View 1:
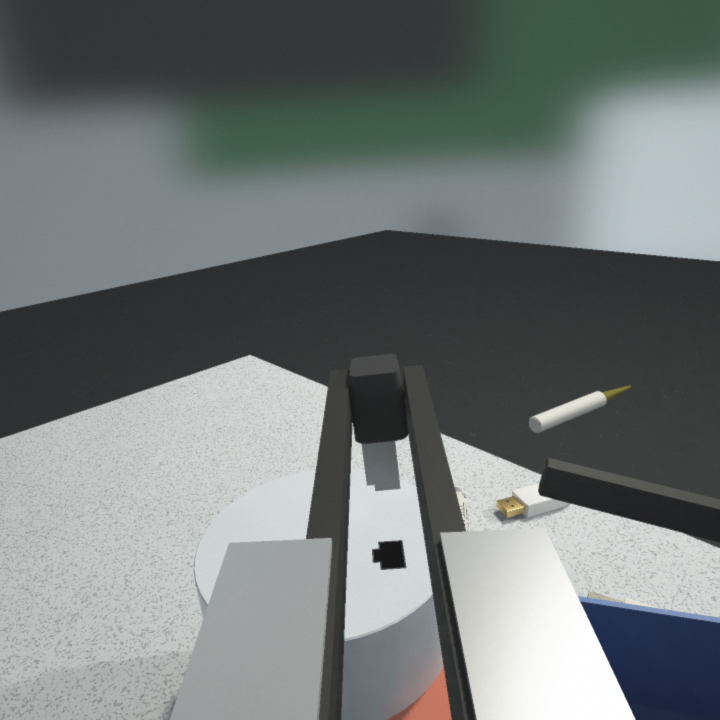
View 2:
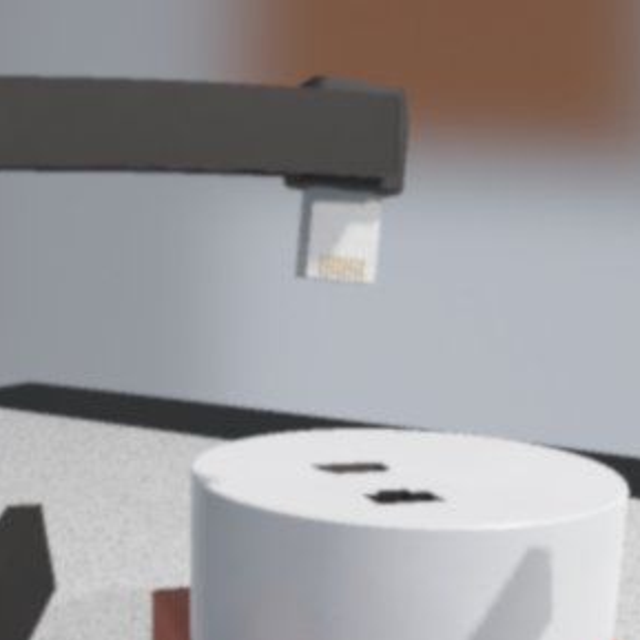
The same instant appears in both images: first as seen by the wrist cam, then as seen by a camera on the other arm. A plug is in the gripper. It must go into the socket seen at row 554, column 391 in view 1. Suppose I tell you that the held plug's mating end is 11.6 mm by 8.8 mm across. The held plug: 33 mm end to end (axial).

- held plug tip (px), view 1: [387, 479]
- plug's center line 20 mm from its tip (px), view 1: [379, 411]
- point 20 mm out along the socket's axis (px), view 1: [389, 501]
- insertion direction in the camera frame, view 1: [0.06, 0.93, 0.37]
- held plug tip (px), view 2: [334, 281]
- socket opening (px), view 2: [404, 497]
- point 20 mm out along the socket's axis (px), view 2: [409, 383]
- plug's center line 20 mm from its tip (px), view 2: [344, 161]
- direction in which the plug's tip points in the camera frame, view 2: [-0.09, 0.99, 0.14]
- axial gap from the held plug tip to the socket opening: 37.2 mm
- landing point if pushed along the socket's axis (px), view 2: [326, 500]
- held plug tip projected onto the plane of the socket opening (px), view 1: [392, 587]

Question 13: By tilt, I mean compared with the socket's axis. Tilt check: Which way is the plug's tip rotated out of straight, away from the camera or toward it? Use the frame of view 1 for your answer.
The tip is rotated 4° toward the camera.

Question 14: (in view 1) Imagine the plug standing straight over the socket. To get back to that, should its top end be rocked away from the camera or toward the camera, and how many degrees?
Toward the camera, 4 degrees.

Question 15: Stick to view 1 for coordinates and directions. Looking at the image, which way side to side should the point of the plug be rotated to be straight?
Left

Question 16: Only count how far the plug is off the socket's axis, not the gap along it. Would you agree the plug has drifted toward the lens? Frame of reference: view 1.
Yes

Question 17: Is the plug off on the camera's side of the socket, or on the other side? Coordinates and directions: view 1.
the camera's side

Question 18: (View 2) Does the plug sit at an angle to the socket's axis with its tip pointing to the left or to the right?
left

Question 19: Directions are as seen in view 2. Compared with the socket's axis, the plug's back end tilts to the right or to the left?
right
